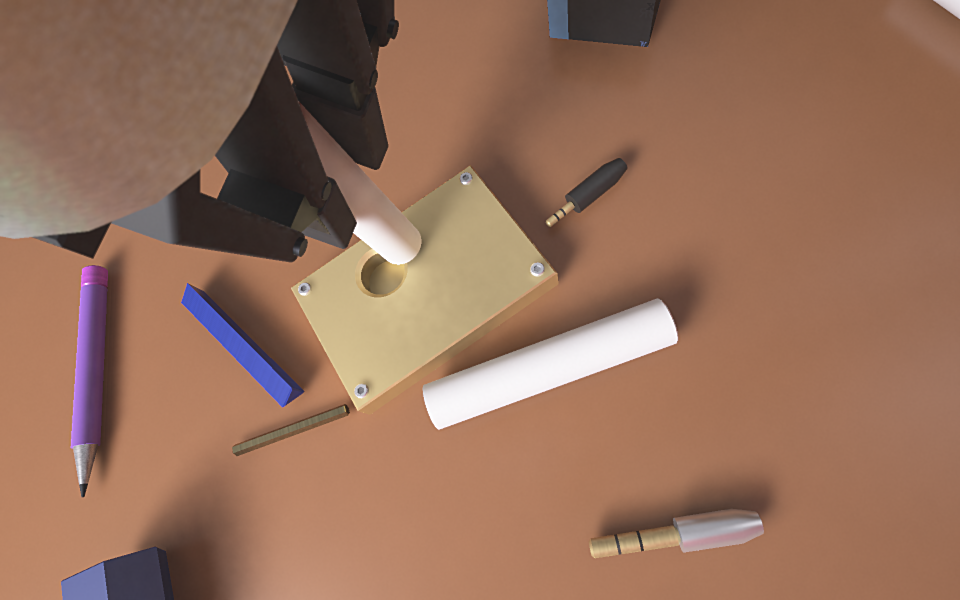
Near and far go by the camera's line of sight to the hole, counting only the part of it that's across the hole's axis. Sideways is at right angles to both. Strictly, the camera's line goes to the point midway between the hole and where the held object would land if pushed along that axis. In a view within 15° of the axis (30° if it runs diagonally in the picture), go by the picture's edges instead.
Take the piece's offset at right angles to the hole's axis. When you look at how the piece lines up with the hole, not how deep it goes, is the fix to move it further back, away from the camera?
No
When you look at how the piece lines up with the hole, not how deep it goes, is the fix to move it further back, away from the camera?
No
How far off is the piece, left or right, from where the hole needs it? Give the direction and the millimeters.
13.9 mm right
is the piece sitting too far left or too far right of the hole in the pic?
too far right
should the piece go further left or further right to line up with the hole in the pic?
further left
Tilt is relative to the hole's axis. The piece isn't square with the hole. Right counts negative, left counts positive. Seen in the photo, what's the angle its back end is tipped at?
5°
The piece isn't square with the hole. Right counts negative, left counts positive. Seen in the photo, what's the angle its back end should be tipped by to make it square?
-5°
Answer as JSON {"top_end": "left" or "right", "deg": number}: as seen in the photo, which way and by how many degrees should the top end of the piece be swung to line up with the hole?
{"top_end": "right", "deg": 5}
